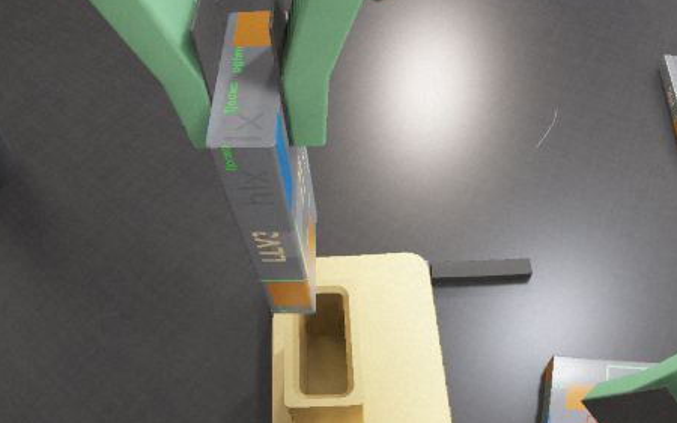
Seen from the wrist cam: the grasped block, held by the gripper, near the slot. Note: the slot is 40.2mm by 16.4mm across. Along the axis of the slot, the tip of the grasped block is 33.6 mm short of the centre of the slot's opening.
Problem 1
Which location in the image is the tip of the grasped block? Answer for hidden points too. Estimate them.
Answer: (294, 259)
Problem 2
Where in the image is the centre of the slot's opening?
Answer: (322, 339)
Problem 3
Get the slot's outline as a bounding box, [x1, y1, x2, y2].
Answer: [298, 289, 348, 393]
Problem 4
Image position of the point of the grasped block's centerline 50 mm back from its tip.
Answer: (272, 172)
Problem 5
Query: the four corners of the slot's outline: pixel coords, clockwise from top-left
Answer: (298, 291), (343, 289), (348, 391), (299, 393)
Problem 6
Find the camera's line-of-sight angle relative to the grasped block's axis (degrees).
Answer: 26°
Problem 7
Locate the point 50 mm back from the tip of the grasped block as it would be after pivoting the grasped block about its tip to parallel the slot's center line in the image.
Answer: (276, 155)
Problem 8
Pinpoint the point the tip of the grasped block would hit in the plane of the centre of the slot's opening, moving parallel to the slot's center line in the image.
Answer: (303, 306)
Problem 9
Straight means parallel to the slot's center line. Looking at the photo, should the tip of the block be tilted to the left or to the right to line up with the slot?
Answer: To the left.
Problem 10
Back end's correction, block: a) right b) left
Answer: a
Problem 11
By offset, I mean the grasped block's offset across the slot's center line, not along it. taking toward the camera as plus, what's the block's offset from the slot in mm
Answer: -14.3 mm
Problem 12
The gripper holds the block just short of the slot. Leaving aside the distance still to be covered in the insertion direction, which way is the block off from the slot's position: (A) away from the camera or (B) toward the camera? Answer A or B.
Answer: A
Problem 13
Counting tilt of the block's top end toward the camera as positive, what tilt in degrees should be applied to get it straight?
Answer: -6°
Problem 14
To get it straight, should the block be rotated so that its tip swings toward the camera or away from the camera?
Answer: Toward the camera
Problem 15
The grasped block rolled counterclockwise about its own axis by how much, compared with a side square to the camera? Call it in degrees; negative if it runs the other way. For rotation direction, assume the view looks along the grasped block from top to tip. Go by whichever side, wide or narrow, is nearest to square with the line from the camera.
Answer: -15
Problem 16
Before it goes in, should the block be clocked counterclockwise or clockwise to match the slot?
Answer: counterclockwise
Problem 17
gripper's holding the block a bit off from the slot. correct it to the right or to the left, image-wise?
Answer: to the right
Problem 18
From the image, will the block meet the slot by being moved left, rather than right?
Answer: No
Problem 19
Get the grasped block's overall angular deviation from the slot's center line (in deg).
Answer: 6°
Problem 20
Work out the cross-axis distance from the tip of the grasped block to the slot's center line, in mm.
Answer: 14.9 mm
